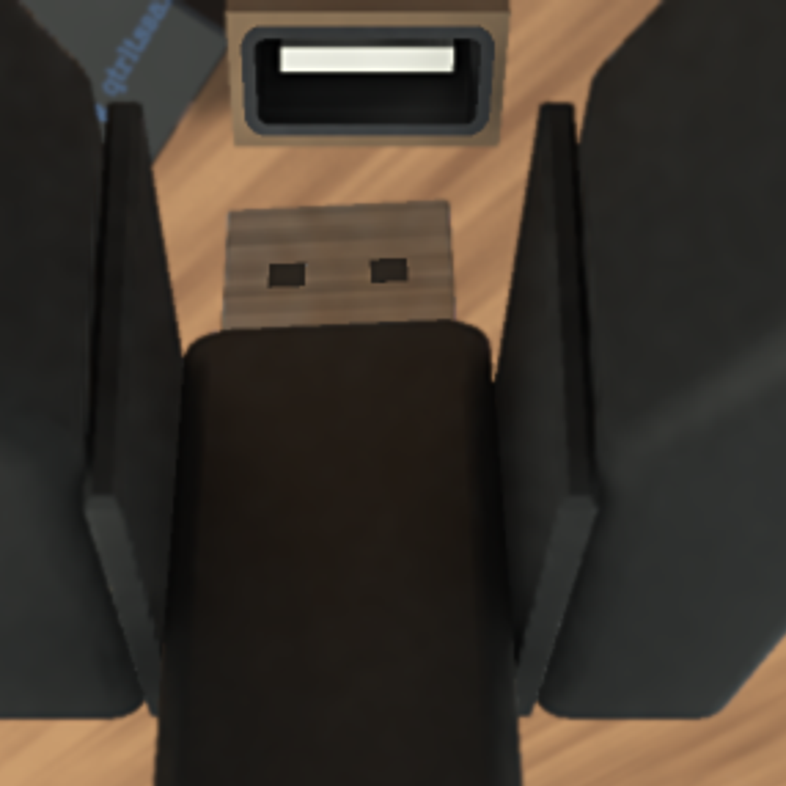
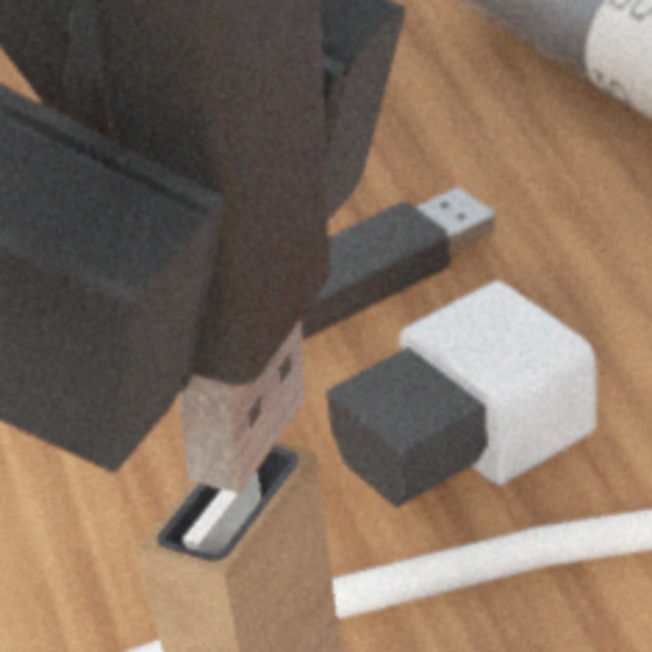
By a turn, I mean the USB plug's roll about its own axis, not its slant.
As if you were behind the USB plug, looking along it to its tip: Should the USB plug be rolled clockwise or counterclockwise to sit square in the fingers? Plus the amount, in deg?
3° clockwise
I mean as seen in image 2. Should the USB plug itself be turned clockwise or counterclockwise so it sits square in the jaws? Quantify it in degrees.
3° clockwise
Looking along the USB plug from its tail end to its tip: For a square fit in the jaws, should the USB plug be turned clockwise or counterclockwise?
clockwise
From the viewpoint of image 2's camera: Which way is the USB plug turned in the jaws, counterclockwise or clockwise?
counterclockwise
